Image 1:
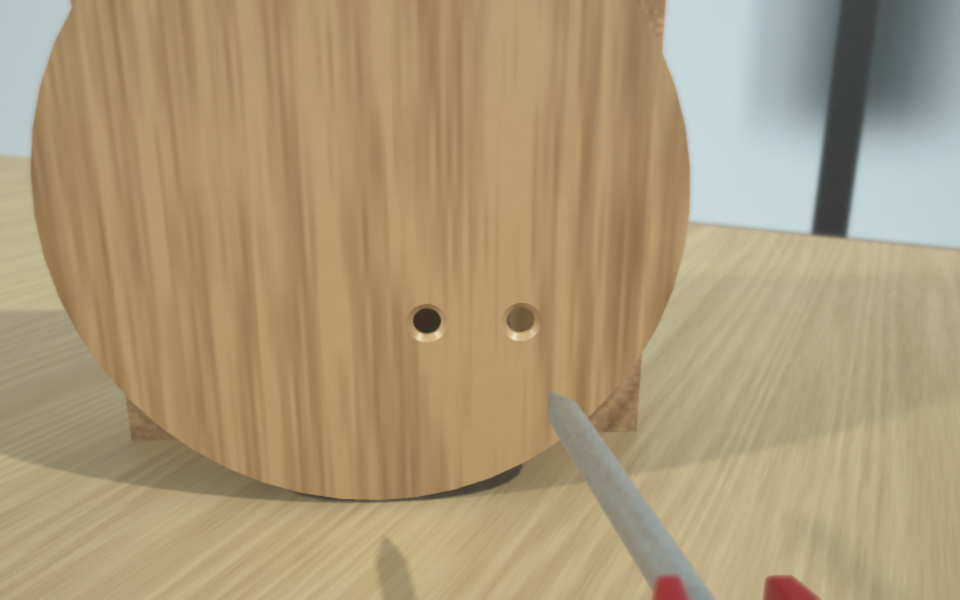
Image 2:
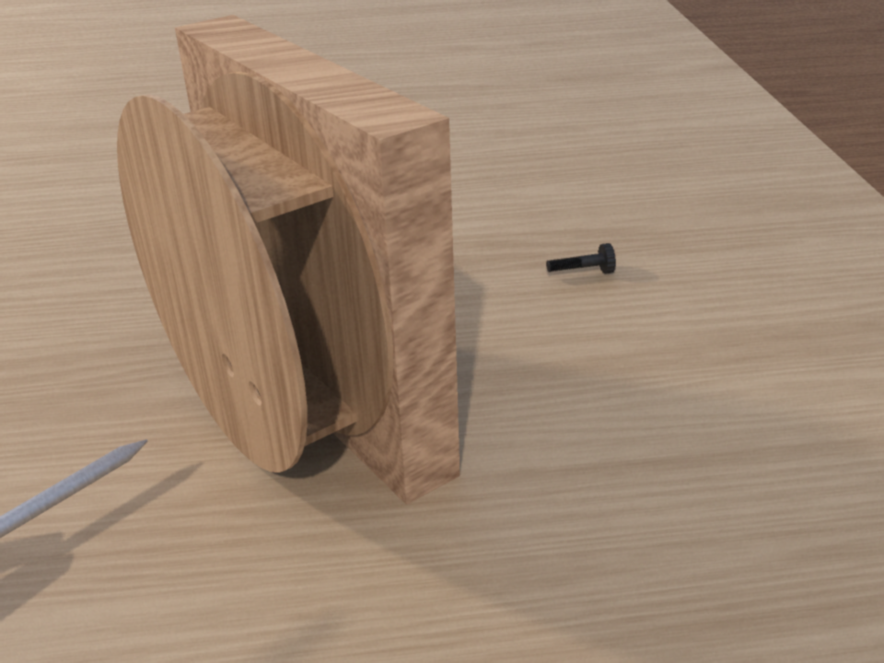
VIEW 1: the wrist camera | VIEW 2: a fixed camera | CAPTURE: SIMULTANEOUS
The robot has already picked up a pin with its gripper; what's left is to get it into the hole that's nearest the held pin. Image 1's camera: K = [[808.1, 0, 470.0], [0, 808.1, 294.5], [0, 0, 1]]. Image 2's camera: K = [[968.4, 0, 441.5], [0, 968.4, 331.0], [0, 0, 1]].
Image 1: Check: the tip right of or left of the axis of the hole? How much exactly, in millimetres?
right, 1.0 mm

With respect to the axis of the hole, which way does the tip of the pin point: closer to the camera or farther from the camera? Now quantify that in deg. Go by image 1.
closer, 4.6°

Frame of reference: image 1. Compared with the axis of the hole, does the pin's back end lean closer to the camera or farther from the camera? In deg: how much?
farther, 4.6°

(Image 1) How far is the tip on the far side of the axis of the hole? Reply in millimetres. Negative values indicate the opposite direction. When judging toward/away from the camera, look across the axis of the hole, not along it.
-0.3

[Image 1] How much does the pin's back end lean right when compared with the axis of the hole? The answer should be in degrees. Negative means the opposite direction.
8.2

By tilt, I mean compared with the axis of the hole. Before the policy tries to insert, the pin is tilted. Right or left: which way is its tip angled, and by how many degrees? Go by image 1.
Left, 8.2 degrees

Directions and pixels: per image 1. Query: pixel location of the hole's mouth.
[521, 322]

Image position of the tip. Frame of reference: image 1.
[549, 392]

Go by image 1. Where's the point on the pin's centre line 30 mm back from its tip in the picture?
[629, 514]

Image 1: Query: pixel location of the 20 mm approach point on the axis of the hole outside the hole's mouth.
[533, 364]

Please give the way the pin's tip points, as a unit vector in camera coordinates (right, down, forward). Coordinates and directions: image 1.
[-0.20, -0.33, 0.92]

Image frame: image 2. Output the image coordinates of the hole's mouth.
[255, 393]

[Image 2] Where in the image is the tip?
[147, 440]

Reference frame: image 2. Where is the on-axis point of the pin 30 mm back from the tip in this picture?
[40, 503]

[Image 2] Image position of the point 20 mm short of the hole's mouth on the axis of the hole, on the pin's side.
[188, 422]

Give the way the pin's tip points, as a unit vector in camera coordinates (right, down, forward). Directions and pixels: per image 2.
[0.70, -0.45, 0.56]

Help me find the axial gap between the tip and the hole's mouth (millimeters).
31.7 mm

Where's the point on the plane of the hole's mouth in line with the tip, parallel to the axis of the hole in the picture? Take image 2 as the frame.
[256, 393]

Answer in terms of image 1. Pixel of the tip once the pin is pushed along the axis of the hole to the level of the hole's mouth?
[526, 319]
